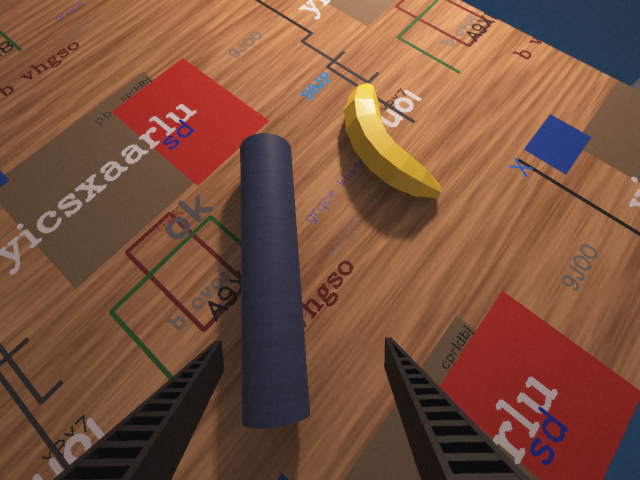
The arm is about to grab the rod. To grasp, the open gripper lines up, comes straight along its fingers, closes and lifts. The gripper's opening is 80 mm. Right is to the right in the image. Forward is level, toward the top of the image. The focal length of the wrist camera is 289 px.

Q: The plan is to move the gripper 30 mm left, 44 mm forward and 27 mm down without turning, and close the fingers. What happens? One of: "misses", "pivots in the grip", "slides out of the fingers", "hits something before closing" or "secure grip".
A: slides out of the fingers
